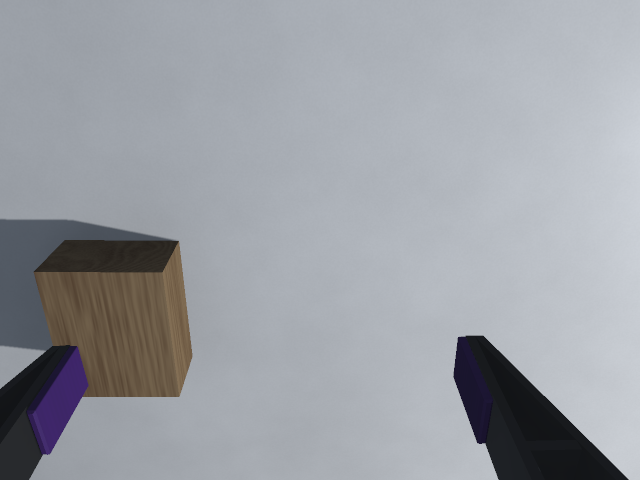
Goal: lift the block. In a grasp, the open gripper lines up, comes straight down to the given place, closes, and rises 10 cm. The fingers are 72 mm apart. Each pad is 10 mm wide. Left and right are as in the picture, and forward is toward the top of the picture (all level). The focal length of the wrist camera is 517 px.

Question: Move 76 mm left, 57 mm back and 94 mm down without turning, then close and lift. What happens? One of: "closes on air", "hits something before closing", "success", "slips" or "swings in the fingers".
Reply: success

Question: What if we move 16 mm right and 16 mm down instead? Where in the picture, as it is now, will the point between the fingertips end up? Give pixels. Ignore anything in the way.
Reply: [348, 314]

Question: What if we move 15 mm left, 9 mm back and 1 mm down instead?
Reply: [199, 395]

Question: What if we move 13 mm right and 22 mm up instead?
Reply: [340, 453]

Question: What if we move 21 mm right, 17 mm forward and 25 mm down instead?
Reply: [370, 227]

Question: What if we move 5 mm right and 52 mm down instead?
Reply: [302, 242]

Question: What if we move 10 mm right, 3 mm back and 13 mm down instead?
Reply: [321, 334]
